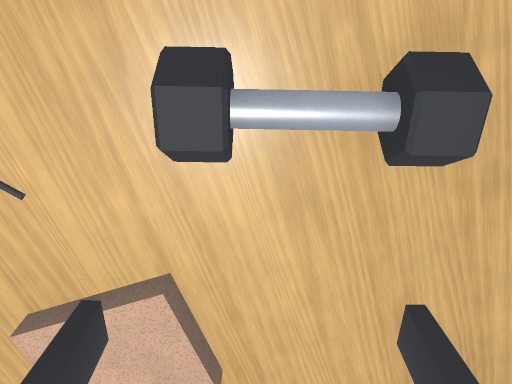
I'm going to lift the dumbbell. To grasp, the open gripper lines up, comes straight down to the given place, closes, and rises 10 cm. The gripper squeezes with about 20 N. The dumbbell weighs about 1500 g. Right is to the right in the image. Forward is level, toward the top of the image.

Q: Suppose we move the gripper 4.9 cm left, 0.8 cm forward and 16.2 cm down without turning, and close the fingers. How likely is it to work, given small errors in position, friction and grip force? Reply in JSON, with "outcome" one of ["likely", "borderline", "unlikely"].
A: {"outcome": "borderline"}
